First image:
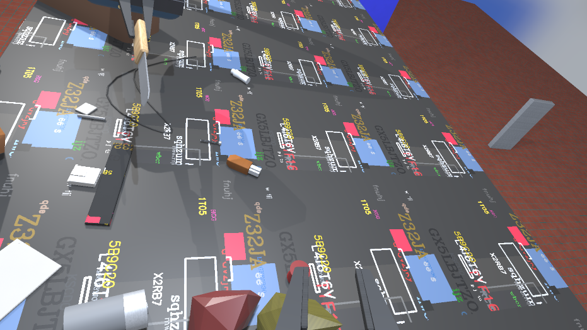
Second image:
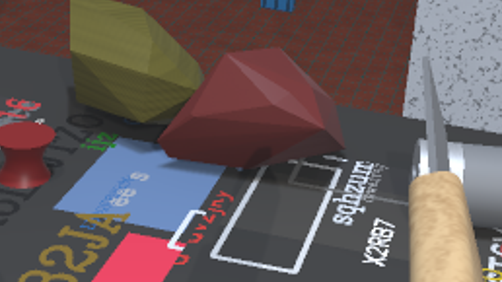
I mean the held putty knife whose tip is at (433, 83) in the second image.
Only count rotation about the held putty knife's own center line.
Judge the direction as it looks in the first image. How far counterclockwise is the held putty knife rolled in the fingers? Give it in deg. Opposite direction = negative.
-14

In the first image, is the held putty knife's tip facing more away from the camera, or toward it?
toward

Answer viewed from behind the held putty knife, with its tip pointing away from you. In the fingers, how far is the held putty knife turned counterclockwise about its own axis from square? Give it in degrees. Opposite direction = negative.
14
